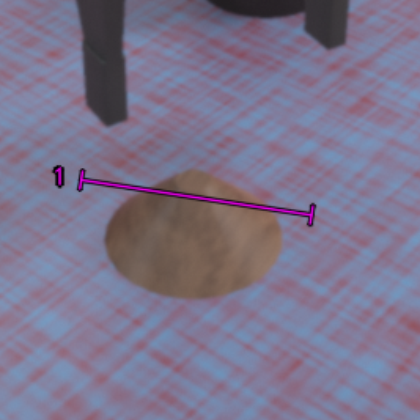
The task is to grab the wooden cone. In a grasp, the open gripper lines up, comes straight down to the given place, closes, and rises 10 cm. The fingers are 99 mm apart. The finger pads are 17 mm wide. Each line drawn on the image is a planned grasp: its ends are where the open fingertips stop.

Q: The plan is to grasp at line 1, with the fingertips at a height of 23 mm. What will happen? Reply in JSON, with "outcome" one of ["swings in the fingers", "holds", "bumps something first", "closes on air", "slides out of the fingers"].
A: {"outcome": "slides out of the fingers"}
